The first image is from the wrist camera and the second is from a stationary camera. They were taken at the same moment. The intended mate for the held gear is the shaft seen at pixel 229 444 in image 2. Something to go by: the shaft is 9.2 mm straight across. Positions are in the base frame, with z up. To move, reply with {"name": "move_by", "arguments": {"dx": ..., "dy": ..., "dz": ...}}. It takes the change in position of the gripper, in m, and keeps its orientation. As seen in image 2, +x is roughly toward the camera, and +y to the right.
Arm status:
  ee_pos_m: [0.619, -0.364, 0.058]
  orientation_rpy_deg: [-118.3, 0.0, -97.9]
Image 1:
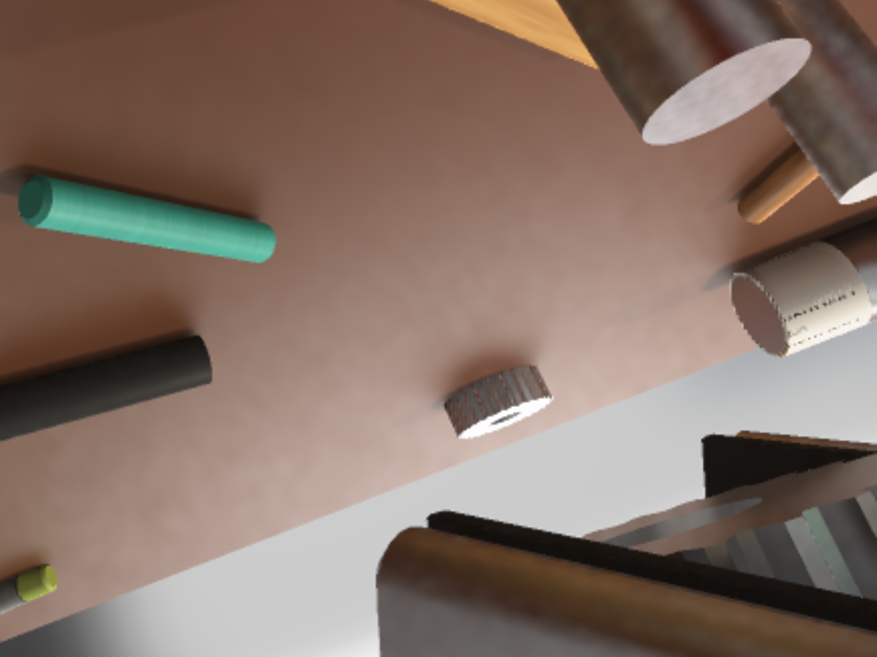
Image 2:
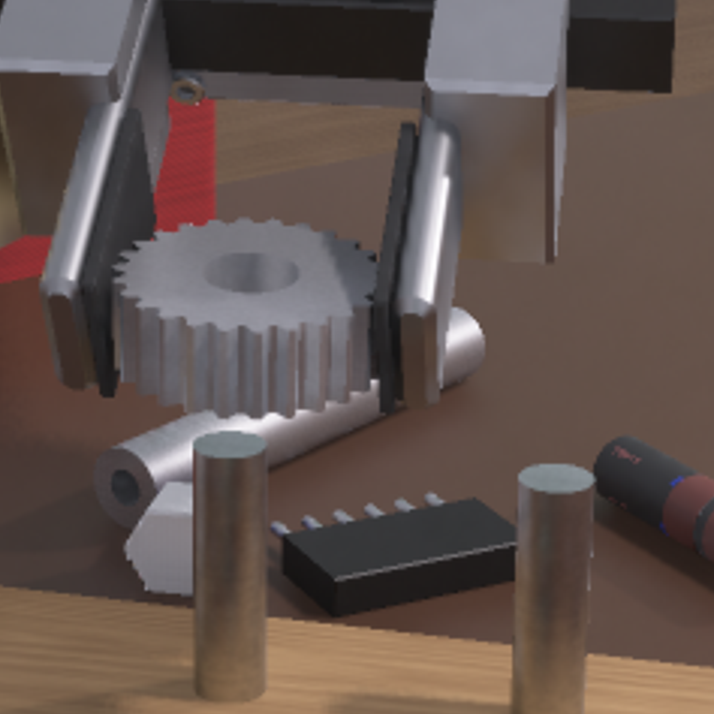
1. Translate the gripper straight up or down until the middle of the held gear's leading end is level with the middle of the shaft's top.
{"name": "move_by", "arguments": {"dx": 0.000, "dy": 0.000, "dz": -0.018}}
